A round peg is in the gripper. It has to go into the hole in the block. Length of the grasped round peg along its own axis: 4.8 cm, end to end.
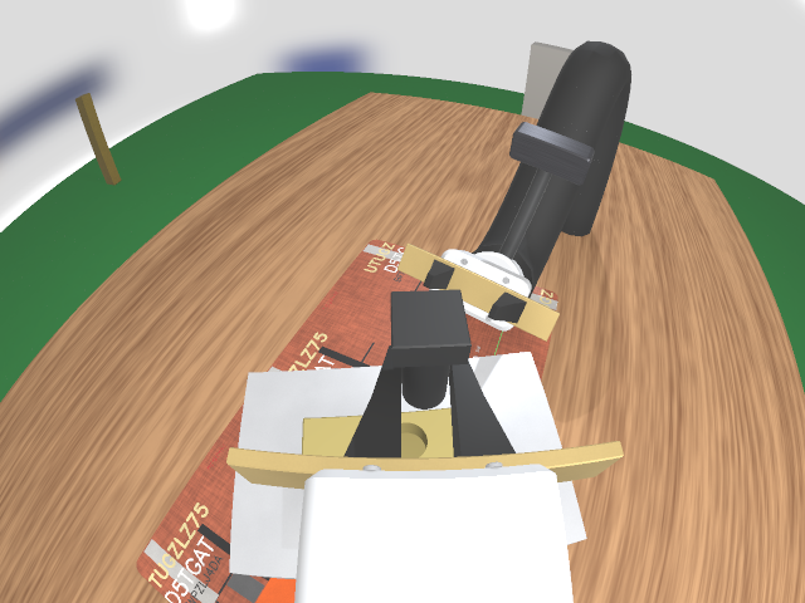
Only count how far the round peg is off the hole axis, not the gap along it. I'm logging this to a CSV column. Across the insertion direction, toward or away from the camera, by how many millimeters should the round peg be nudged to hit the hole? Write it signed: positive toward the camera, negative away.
7.9
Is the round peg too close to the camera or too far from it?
Too far
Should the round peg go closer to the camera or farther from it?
Closer
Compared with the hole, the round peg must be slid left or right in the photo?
Left
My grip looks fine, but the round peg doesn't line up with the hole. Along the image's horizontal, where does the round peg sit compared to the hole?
To the right of it.
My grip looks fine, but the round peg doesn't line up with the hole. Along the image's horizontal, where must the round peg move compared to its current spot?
To the left of it.
